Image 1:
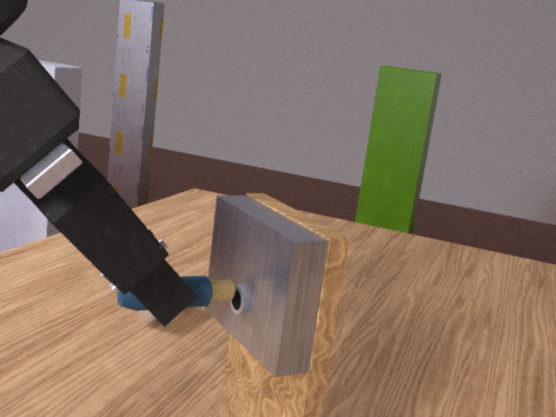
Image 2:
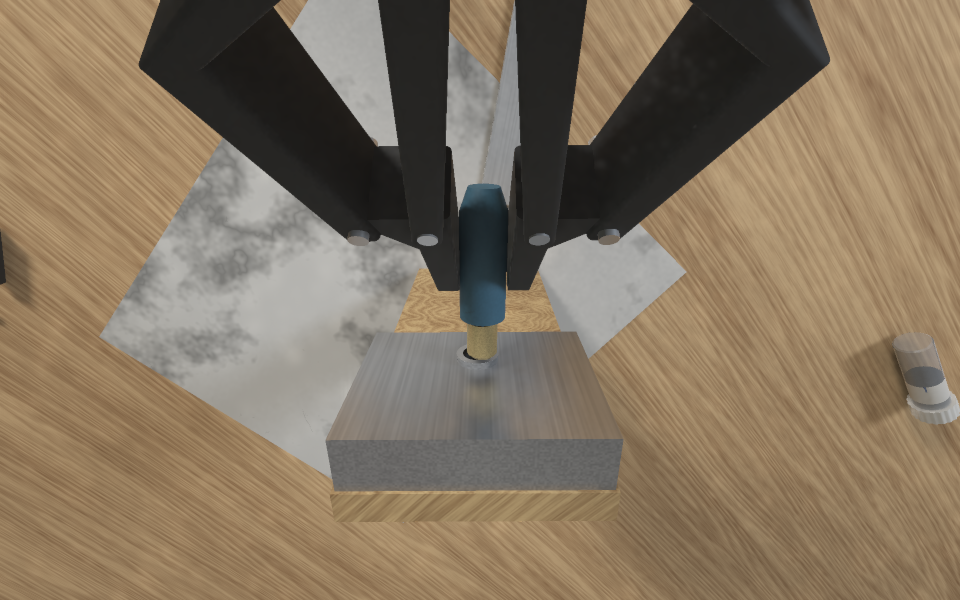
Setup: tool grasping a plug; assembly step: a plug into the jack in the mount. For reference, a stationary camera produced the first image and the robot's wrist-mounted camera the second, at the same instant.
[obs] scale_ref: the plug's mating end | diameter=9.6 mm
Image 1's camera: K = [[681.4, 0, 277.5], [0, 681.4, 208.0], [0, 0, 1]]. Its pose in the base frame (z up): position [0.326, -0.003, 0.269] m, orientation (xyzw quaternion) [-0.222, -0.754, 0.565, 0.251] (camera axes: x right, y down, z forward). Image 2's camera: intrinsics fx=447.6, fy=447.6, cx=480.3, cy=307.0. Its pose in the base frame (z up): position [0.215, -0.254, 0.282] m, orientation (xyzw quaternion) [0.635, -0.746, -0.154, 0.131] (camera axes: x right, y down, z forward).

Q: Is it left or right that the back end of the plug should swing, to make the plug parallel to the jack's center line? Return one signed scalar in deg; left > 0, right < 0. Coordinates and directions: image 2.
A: 1
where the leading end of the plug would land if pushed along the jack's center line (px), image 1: [236, 289]
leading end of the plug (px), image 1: [232, 289]
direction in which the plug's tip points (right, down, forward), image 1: [0.87, 0.01, 0.50]
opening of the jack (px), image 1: [236, 299]
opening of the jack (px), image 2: [477, 352]
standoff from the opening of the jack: 0.18 cm
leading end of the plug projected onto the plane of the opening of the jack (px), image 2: [482, 359]
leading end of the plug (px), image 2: [481, 354]
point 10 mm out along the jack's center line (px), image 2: [477, 326]
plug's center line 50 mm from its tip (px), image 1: [128, 294]
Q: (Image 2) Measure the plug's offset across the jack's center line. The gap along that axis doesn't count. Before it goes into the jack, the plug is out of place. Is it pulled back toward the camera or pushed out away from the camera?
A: Pulled back
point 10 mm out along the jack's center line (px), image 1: [217, 301]
